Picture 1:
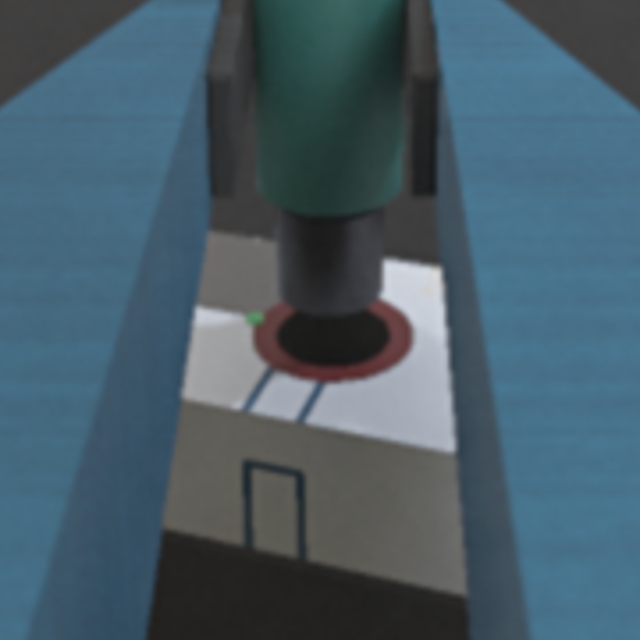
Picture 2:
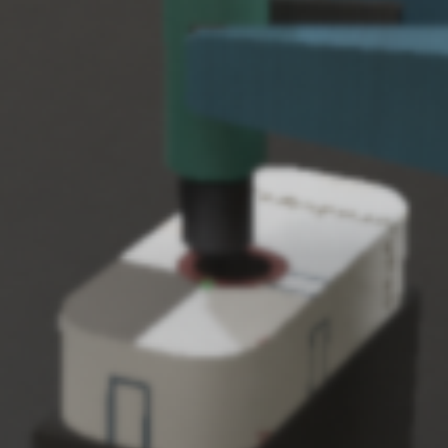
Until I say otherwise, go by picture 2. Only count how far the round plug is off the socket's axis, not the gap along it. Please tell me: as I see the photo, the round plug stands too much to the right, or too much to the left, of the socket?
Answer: Too much to the left

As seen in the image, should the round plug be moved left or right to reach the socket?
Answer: Right

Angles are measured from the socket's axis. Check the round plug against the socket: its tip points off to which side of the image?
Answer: Right

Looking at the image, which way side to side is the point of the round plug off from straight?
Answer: Right
